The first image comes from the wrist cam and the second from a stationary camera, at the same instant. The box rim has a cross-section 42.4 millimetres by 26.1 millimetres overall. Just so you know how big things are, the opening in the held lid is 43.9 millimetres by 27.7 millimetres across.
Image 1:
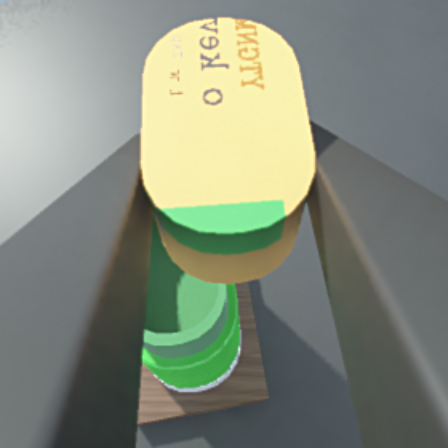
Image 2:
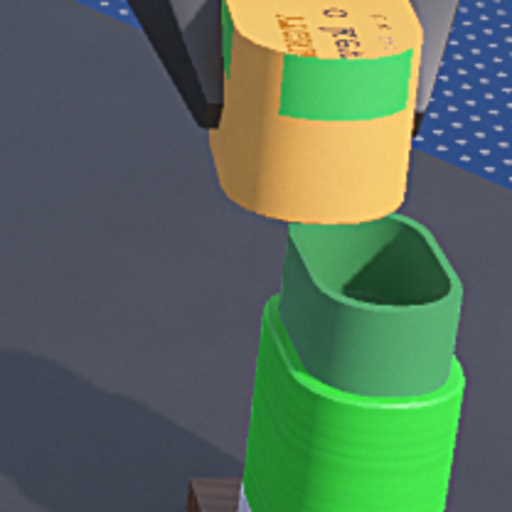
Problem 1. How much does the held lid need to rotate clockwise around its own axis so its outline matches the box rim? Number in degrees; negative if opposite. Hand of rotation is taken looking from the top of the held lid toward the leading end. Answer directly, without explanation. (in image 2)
-5
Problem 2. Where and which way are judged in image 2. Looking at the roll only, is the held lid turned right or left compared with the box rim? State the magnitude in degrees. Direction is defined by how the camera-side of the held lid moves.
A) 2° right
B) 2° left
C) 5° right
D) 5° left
D
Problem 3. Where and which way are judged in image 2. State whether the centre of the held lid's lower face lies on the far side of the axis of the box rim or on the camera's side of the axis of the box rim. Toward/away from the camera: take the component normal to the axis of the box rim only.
Camera's side
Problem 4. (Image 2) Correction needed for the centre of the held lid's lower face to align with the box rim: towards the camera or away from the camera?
Away
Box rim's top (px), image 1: (168, 254)
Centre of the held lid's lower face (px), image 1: (226, 180)
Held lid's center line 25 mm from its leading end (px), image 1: (225, 122)
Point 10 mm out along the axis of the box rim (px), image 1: (163, 240)
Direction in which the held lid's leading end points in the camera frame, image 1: [-0.01, 0.57, 0.82]
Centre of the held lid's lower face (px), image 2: (304, 166)
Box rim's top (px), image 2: (374, 257)
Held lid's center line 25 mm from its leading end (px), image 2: (317, 28)
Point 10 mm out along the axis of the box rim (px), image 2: (381, 206)
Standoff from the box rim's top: 20.8 mm
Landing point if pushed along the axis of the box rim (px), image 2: (290, 276)
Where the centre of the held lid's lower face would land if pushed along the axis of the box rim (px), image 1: (229, 215)
